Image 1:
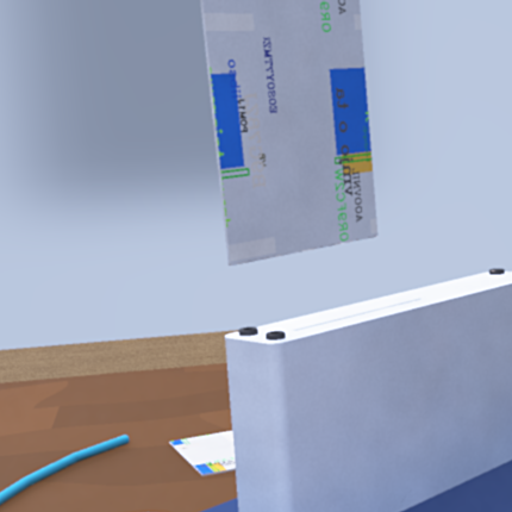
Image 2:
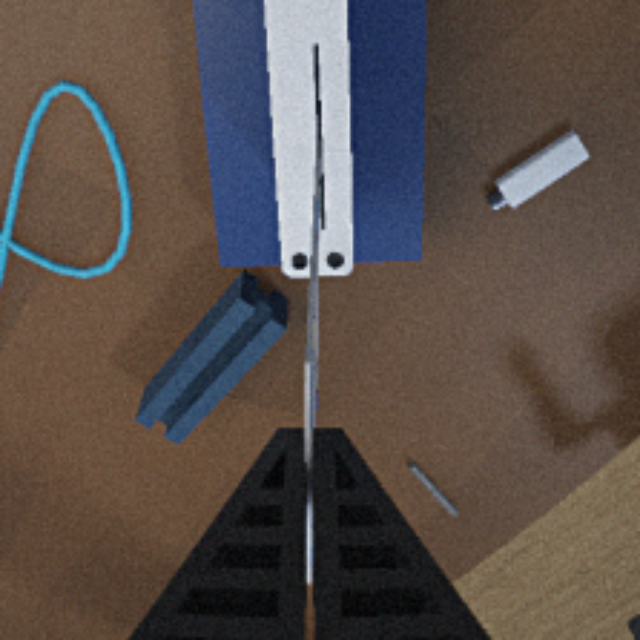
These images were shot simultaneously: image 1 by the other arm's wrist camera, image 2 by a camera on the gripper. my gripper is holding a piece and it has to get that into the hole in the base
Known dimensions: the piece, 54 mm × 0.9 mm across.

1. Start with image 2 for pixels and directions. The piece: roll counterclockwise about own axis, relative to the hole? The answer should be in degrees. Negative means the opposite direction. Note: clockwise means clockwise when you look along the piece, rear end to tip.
-2

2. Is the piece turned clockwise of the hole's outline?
Yes.

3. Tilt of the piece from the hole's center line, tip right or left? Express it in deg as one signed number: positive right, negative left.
1

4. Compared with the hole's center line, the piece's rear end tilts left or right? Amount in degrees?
left, 1°

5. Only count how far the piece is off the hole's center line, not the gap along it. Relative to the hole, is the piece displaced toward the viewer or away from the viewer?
Away from the viewer

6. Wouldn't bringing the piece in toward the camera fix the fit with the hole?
Yes

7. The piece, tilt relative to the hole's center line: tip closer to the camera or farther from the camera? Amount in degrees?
closer, 1°

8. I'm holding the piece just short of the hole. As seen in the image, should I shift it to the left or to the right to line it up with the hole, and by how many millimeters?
To the right, 0.8 mm

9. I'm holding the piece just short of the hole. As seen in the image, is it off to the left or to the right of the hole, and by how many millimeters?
To the left, 0.8 mm

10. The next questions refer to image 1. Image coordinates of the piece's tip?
[307, 250]

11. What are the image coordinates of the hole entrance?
[362, 313]

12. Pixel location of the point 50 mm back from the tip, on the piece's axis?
[290, 60]

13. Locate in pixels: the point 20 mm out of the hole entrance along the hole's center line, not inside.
[359, 243]

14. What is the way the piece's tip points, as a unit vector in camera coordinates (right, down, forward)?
[0.08, 0.98, 0.19]

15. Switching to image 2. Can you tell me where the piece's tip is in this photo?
[317, 237]

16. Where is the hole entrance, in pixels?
[319, 141]

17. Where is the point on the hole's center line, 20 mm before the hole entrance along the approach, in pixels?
[320, 168]

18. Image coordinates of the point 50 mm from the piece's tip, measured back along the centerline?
[313, 356]

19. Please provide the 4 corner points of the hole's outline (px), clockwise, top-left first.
[313, 47], [318, 47], [325, 226], [321, 226]

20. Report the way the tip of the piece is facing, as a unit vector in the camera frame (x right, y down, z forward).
[0.02, -0.52, 0.85]

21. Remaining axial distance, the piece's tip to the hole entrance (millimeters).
20.5 mm

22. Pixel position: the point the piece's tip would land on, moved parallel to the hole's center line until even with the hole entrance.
[317, 204]

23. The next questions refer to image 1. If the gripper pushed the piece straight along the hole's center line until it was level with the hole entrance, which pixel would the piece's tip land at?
[312, 324]
